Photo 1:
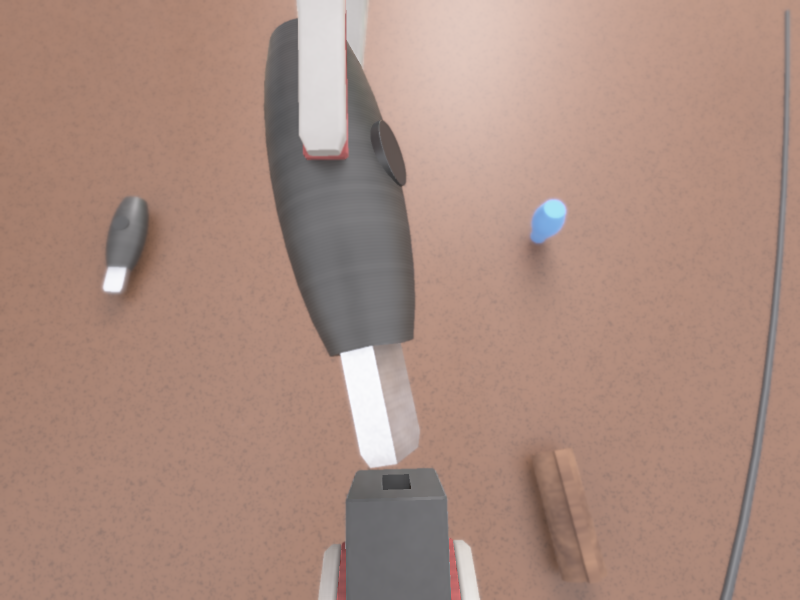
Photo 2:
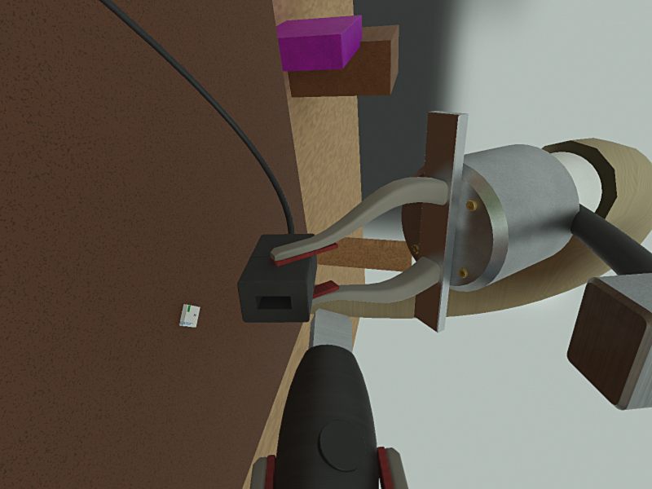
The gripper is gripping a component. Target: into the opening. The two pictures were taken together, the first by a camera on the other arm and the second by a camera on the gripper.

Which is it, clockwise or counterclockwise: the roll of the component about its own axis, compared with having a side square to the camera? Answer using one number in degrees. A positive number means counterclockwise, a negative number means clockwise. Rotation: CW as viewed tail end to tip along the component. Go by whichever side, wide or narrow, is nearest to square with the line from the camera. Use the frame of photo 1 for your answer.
-23
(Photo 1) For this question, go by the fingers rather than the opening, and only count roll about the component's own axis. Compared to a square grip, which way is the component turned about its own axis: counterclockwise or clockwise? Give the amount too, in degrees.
Clockwise, 20 deg
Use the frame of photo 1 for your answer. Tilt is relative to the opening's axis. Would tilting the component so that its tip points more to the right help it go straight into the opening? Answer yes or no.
no
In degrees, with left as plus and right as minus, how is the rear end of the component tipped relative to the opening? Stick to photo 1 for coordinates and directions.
+11°
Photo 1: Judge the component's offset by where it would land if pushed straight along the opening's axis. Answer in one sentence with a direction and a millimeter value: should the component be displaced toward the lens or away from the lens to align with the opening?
It should be displaced 20.7 mm away from the lens.
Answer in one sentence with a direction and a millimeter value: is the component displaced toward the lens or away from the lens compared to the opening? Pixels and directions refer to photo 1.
It is displaced 20.7 mm toward the lens.
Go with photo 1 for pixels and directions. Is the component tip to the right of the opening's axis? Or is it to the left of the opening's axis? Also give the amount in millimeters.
0.0 mm
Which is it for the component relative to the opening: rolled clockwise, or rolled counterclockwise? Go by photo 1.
Clockwise
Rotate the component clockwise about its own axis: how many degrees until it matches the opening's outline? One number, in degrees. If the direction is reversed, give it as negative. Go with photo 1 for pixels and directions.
-21
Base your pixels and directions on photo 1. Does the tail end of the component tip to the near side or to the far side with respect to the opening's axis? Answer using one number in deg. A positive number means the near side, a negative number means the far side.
1
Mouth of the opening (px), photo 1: (395, 481)
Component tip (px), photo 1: (395, 456)
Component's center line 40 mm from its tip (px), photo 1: (344, 213)
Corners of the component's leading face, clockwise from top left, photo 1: (370, 467), (394, 450), (418, 447), (397, 463)
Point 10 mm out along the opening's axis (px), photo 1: (394, 429)
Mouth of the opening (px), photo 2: (273, 302)
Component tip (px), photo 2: (331, 316)
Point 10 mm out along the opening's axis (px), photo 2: (268, 319)
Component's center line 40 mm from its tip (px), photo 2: (328, 435)
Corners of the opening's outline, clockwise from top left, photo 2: (255, 296), (290, 296), (291, 309), (257, 309)
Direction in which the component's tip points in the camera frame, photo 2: [0.03, -0.59, 0.81]
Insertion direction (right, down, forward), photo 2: [0.05, -0.42, 0.90]
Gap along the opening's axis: 8.3 mm
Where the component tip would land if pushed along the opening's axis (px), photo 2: (331, 302)
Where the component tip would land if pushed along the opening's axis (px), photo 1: (396, 513)
